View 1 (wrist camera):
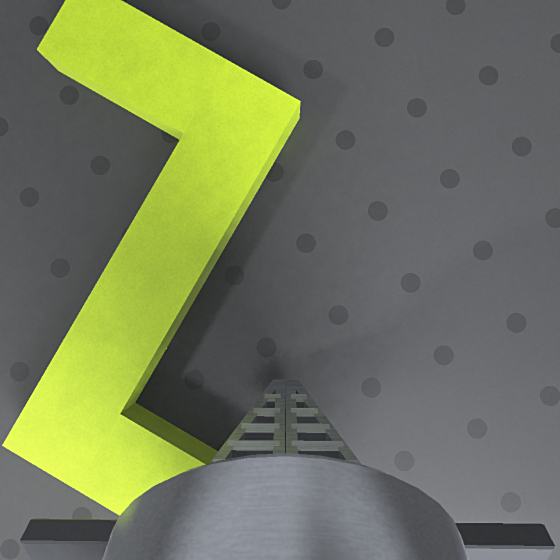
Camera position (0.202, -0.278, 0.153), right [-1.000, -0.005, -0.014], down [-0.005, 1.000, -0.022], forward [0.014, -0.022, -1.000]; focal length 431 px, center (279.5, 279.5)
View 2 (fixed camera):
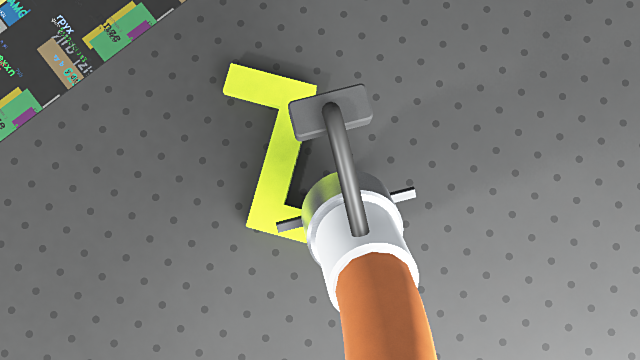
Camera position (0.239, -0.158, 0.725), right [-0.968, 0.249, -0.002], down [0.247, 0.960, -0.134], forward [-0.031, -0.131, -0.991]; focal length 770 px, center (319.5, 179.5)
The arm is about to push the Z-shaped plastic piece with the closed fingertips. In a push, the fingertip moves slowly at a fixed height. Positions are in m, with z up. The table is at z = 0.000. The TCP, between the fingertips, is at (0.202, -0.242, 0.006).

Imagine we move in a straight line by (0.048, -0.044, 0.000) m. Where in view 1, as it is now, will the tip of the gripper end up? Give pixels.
(146, 265)

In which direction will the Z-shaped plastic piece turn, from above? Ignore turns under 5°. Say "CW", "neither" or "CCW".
neither
